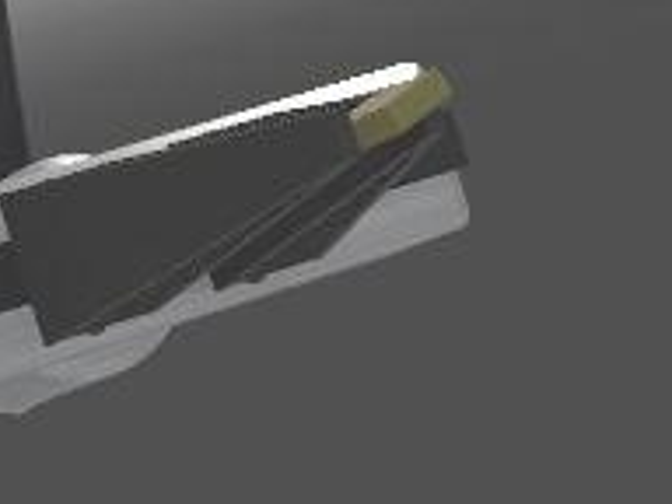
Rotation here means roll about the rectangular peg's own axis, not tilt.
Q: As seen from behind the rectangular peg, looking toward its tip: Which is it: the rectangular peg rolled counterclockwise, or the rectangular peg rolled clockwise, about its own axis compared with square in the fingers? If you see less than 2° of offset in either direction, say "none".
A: Clockwise
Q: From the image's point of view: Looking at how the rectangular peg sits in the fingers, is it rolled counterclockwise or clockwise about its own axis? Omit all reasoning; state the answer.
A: Counterclockwise
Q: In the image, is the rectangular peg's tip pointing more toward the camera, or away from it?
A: Toward
